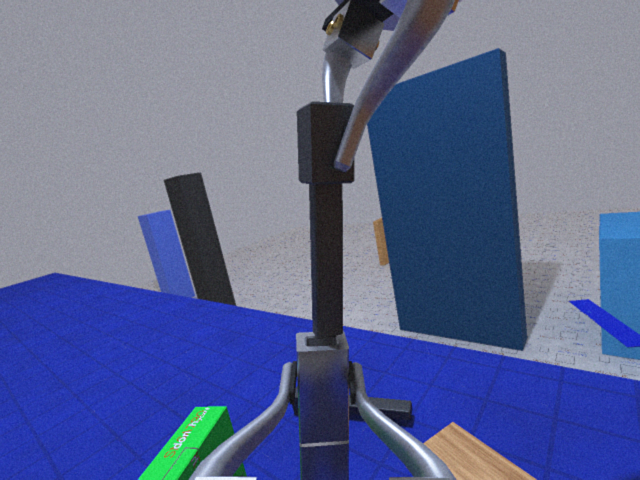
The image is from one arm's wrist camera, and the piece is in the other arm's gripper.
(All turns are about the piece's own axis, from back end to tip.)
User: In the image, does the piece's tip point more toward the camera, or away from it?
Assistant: Away
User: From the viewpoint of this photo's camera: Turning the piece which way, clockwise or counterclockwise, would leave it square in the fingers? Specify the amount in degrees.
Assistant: Counterclockwise, 2°
